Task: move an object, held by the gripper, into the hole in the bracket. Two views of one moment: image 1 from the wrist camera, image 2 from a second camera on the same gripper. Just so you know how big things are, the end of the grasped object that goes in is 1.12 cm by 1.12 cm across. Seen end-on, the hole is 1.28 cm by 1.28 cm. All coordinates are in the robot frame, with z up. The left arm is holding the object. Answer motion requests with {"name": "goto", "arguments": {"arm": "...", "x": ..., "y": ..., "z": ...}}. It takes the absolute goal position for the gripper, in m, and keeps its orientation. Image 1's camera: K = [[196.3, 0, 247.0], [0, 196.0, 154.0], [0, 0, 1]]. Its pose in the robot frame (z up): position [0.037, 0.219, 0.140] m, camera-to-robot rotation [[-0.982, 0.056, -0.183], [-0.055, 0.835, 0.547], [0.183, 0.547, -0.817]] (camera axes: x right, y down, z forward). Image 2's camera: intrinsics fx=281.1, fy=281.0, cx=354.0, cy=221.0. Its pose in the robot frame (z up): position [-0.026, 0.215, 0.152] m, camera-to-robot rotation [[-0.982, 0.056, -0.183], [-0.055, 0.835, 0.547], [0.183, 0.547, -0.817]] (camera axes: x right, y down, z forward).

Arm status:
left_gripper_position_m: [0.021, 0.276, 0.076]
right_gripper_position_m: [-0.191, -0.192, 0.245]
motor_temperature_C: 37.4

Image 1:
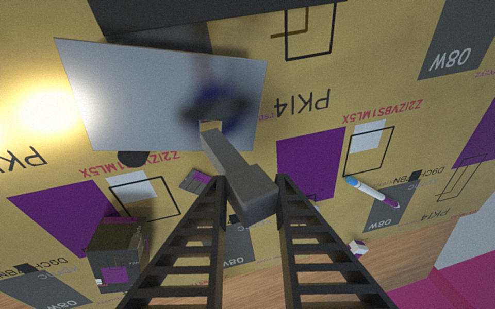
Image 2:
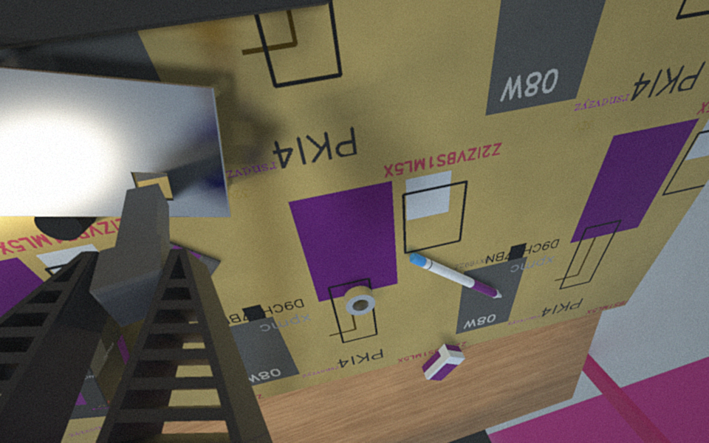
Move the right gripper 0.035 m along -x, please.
{"name": "goto", "arguments": {"arm": "right", "x": -0.226, "y": -0.192, "z": 0.245}}
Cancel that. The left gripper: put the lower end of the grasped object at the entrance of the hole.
{"name": "goto", "arguments": {"arm": "left", "x": 0.020, "y": 0.273, "z": 0.071}}
